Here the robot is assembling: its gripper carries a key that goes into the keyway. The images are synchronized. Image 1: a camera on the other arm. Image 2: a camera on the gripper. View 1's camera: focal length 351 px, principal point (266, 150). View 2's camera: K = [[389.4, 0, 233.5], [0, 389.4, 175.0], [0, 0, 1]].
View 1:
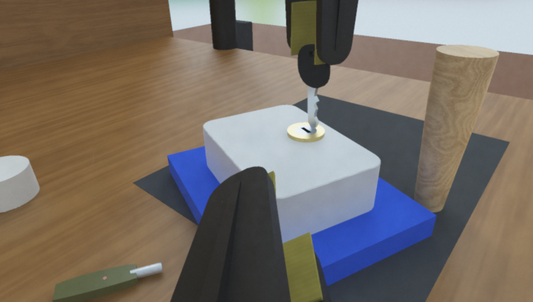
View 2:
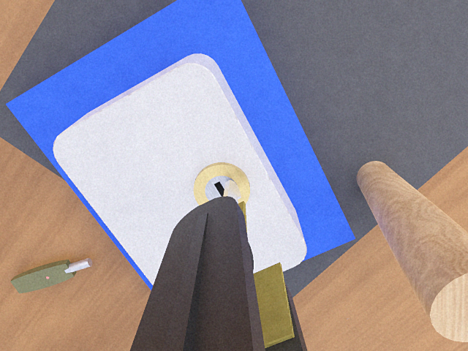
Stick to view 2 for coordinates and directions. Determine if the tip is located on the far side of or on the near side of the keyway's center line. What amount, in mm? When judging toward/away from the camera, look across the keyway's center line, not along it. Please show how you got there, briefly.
View 2: tip at (234, 185), keyway at (221, 191)
View 1: tip at (313, 127), keyway at (305, 130)
Let g be the gap along the axis, d the offset away from view 2's camera, and s the offset to the right in view 2
s ≈ 5.2 mm
In view 2 it looks -2.8 mm out along the axis: 0.44 g + 0.9 d - 0.03 s = -2.8
In view 1 it looks 1.7 mm out along the axis: 0.9 g - 0.43 d + 0.03 s = 1.7
Solving: g = 0.3 mm, d = -3.1 mm
Answer: near side, 3.1 mm

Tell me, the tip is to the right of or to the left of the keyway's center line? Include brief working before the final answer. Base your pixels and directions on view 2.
Tip at (234, 185), keyway at (221, 191)
Gap along the axis ≈ 0.2 mm
Pushed straight in, it lands at (234, 185)
Its miss has a component of 12.1 px right
Scale that way ≈ 2.33 px/mm
Offset = 12.1 / 2.33 = 5.2 mm
Answer: right

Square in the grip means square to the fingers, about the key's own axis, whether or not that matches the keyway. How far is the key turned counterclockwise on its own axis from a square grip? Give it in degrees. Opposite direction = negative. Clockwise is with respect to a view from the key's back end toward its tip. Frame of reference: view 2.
8

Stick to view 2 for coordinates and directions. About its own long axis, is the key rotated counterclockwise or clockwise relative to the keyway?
counterclockwise
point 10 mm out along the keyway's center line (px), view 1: (306, 116)
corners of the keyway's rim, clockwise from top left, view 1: (300, 128), (303, 127), (311, 132), (307, 133)
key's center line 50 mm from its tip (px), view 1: (313, 52)
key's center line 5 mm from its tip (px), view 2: (233, 190)
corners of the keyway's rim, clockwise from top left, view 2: (213, 184), (219, 181), (229, 198), (223, 200)
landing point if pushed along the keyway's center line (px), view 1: (313, 128)

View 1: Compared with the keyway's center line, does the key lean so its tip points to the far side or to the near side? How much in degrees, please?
far side, 2 deg

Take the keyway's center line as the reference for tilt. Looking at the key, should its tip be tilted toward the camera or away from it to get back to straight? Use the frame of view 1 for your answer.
toward
